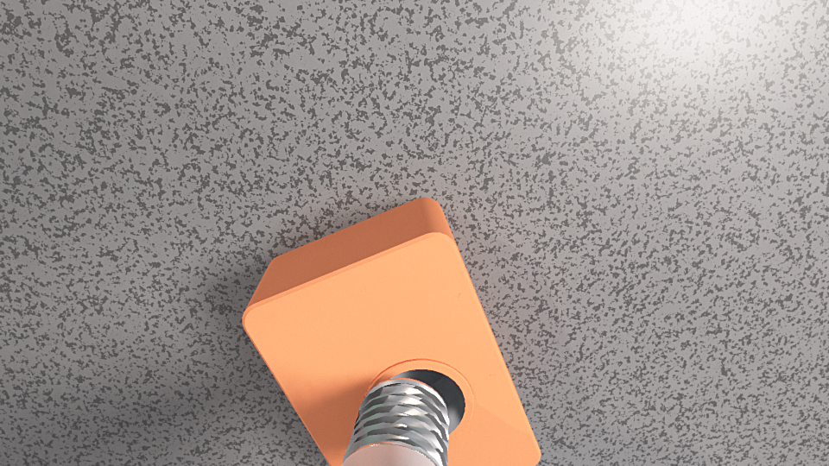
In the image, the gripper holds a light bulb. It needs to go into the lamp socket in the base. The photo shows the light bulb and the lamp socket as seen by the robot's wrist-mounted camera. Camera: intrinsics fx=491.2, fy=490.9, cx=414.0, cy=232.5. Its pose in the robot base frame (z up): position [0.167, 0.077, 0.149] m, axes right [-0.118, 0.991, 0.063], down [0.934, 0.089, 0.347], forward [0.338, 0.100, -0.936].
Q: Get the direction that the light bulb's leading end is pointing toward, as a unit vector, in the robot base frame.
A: [0.00, 0.17, -0.99]

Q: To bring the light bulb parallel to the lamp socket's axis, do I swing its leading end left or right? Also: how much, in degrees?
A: 9 deg left

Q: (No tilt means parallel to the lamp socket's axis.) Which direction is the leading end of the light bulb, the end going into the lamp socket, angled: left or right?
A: right

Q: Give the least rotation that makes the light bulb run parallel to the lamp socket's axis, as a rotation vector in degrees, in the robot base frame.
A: [-10, 0, 0]

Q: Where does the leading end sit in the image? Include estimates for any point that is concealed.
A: (404, 413)

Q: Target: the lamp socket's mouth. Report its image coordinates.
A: (419, 408)

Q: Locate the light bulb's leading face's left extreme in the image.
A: (364, 412)

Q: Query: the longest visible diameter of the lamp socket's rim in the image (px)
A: 93

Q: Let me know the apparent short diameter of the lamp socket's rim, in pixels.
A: 75

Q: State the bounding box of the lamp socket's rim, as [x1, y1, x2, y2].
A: [372, 369, 465, 445]

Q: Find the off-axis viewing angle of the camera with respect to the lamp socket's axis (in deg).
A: 40

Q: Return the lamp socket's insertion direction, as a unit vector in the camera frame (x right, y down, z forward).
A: [-0.06, -0.35, 0.94]

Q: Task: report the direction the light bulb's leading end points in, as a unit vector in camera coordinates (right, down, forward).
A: [0.10, -0.33, 0.94]

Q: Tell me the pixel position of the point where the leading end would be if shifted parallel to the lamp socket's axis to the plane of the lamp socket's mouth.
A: (404, 408)
